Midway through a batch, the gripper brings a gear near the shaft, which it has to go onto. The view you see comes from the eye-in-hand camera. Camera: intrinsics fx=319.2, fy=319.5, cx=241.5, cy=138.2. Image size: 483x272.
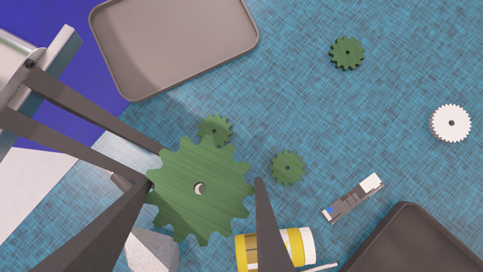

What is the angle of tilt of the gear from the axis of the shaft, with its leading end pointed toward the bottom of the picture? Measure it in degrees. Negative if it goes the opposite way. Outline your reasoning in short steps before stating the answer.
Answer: Leading end at (200, 189)
10 mm back along its center line: (199, 187)
If it were straight, that would be at (199, 187)
The difference has a component of 0.1 px toward the bottom of the picture
At about 2.41 px/mm, that's 0.1 / 2.41 = 0.0 mm
Its tail end leans asin(0.0 / 10) = 0° that way
Answer: 0
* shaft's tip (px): (203, 189)
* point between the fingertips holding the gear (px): (203, 179)
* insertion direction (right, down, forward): [-0.06, 0.23, 0.97]
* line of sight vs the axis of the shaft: 6°
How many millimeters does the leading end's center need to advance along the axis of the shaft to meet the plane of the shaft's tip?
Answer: Unclear when looking along the axis: roughly 5 to 21 mm. A side view would help.
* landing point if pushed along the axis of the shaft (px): (201, 190)
